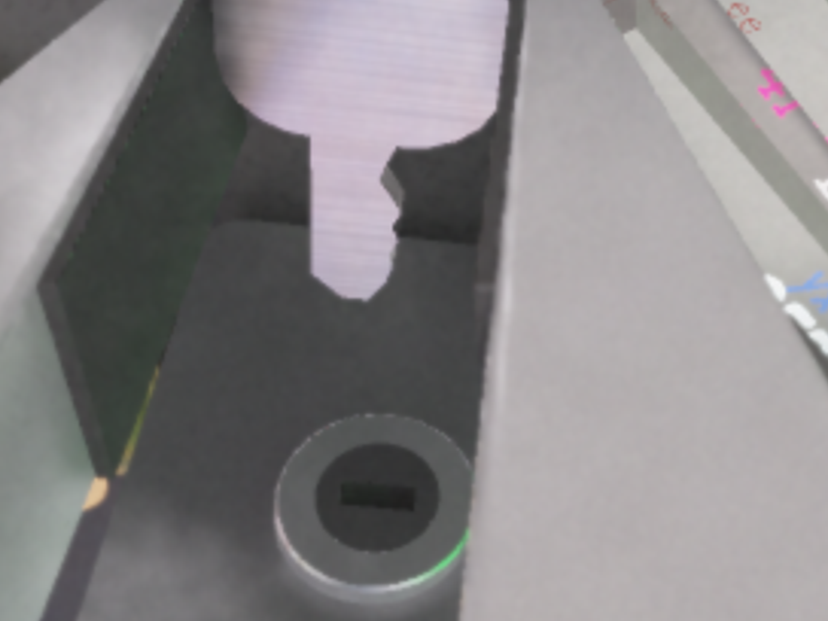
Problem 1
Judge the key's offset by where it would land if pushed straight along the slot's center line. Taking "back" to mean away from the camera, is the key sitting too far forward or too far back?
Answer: too far forward
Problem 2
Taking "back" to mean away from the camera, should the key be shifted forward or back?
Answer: back
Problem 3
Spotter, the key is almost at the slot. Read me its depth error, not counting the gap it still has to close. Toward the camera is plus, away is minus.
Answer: +2.2 mm
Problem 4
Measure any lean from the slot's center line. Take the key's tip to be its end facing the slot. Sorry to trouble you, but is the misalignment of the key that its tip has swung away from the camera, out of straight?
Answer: Yes
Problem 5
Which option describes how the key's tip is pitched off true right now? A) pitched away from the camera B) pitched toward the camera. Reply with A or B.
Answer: A
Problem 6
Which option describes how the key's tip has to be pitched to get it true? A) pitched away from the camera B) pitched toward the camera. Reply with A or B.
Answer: B
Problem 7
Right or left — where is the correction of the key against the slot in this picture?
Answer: Right
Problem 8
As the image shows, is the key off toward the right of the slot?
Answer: No
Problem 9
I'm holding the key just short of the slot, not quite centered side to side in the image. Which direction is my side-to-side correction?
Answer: Rightward.
